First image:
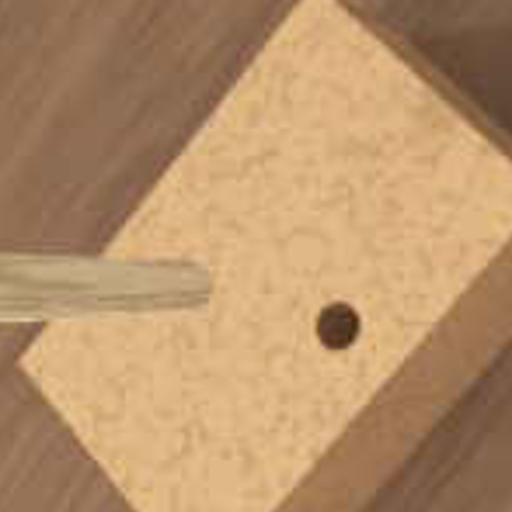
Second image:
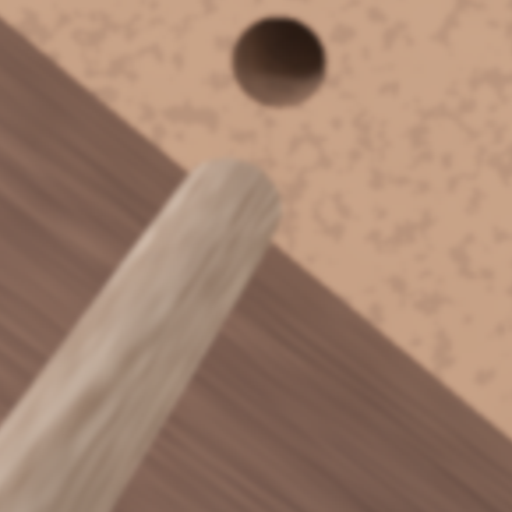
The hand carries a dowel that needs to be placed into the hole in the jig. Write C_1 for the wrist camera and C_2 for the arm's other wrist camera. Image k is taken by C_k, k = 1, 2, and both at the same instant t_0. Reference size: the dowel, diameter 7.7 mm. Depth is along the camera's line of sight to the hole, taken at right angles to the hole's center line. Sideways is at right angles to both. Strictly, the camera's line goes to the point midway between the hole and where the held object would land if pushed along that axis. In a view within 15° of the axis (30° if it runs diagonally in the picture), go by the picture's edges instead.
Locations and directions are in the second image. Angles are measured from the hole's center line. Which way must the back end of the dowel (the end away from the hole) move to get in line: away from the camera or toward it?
Toward it

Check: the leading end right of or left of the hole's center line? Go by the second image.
Right

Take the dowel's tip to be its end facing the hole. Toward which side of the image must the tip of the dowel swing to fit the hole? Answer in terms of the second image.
Left
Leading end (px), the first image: (187, 288)
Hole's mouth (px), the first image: (337, 326)
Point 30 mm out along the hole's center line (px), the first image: (242, 314)
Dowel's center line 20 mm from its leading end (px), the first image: (104, 287)
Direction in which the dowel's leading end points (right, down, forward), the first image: [0.29, 0.00, 0.96]
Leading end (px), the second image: (230, 207)
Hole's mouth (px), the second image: (279, 62)
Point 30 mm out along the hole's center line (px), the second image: (225, 147)
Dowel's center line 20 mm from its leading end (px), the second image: (153, 322)
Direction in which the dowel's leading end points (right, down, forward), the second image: [0.04, -0.24, 0.97]
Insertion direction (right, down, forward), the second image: [-0.05, -0.15, 0.99]
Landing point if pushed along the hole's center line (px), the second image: (310, 66)
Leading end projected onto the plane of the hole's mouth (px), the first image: (340, 310)
